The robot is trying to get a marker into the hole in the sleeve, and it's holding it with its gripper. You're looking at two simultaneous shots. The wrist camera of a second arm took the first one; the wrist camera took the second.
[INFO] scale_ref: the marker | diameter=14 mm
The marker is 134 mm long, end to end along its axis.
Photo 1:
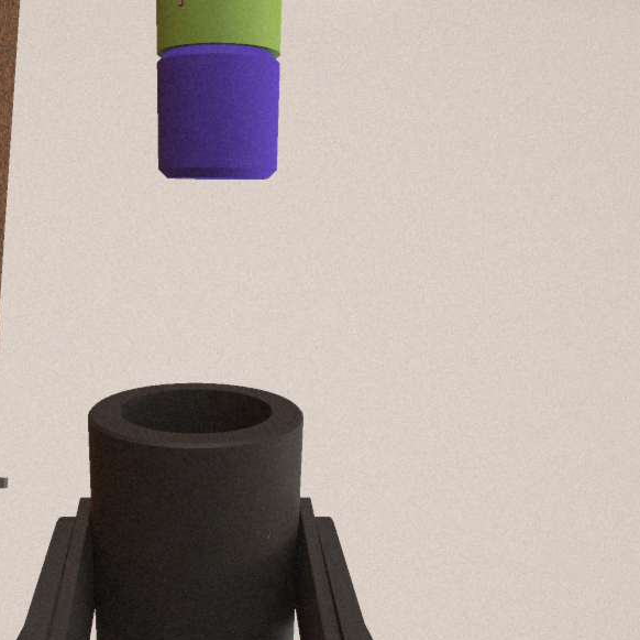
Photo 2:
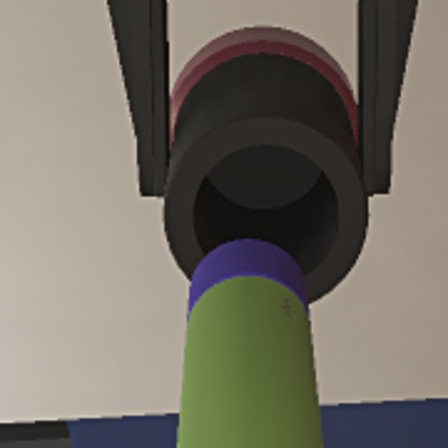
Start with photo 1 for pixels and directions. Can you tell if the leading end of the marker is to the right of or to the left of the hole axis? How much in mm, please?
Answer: Right, 2.4 mm
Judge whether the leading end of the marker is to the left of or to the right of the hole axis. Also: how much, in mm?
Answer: Right, 2.4 mm
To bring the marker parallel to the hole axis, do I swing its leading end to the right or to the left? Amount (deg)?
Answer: Left, 0.1 degrees
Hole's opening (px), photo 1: [196, 409]
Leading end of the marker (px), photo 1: [217, 178]
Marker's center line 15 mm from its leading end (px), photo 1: [218, 39]
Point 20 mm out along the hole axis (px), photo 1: [196, 250]
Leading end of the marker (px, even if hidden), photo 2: [248, 293]
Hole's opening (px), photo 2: [266, 217]
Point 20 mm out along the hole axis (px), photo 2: [268, 267]
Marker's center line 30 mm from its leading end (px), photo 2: [249, 396]
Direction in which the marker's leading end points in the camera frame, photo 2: [-0.02, -0.49, 0.87]
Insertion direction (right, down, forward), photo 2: [-0.02, -0.48, 0.88]
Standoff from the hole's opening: 28.3 mm
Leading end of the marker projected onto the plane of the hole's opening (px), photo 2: [247, 219]
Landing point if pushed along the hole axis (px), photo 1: [215, 408]
